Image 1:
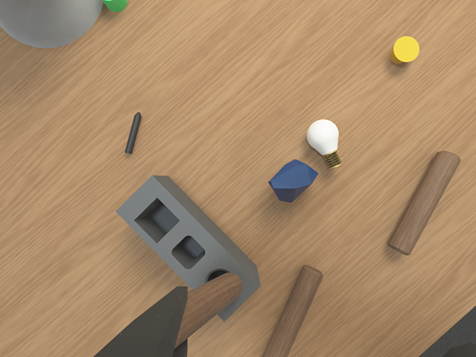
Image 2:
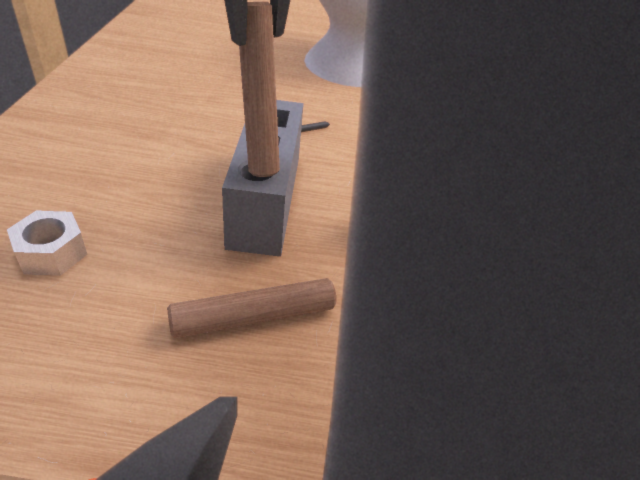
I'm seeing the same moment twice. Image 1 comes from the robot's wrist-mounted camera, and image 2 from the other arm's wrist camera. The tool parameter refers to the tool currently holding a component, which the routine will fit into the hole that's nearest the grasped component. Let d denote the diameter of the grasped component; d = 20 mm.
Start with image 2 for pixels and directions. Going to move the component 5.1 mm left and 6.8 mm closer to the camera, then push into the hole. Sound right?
Not yet. That move goes the wrong way. Tilt the component's back end 5° right and 18° closer to the camera, pivoting on its leading end. Move the component 5.1 mm left and 6.8 mm farther from the camera. Then slide it straight in.
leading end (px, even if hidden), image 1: [230, 285]
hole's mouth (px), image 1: [219, 284]
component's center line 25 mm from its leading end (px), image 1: [218, 293]
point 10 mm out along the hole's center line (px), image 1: [219, 288]
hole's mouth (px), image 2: [256, 169]
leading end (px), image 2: [264, 173]
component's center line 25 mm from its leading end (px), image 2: [261, 134]
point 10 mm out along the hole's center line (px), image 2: [256, 157]
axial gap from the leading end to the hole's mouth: 2.7 mm
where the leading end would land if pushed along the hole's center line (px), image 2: [264, 176]
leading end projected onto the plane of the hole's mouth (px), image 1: [230, 284]
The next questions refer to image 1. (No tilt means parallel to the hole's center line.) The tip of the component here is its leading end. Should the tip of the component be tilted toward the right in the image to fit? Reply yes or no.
no
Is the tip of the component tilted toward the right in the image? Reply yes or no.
yes
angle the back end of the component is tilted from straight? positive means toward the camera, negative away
+5°
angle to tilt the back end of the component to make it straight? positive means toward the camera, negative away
-5°
